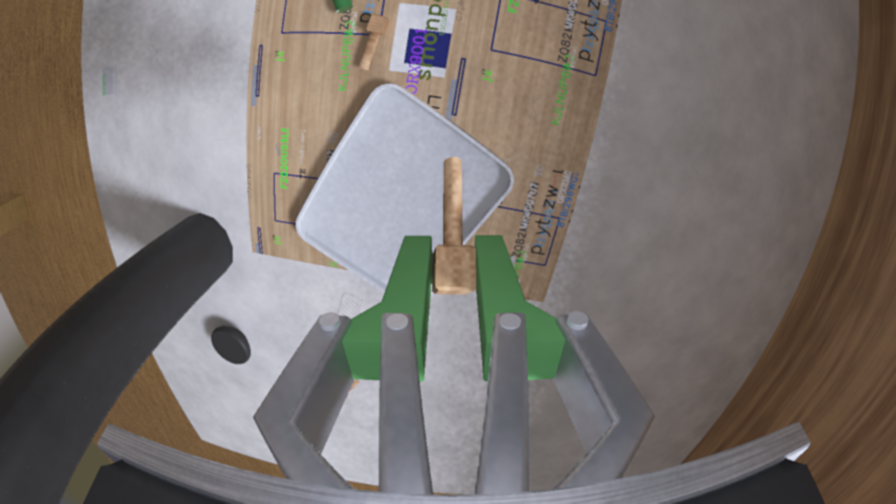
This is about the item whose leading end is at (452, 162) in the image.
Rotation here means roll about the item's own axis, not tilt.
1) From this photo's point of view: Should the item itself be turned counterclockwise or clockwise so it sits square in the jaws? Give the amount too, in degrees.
Counterclockwise, 8.8°

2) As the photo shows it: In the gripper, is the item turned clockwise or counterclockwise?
Clockwise
